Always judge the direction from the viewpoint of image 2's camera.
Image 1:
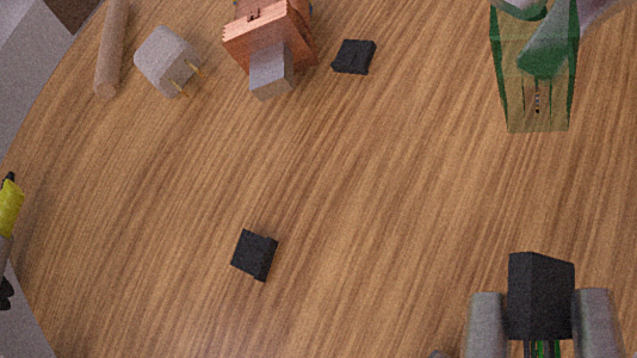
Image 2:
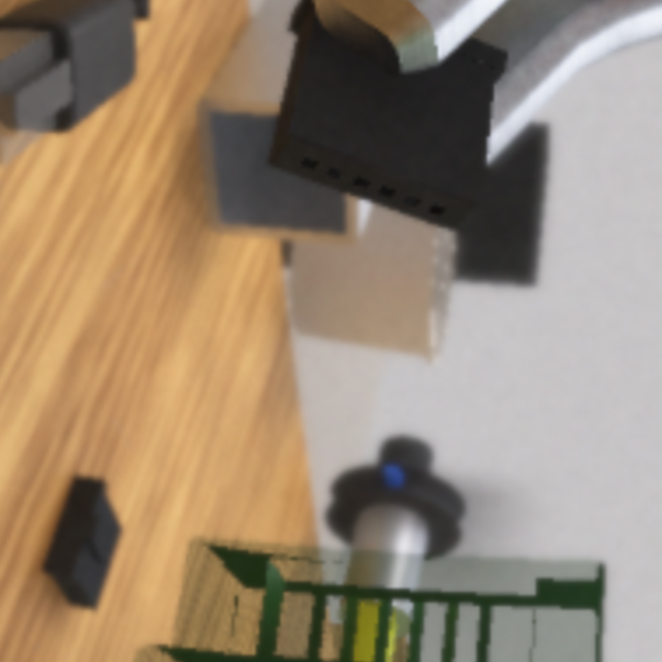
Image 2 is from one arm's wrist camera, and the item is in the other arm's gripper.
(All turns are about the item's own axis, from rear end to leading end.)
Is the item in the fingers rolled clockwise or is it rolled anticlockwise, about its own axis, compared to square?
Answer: Clockwise
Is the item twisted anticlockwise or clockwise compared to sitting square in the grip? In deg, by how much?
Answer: Clockwise, 31 deg
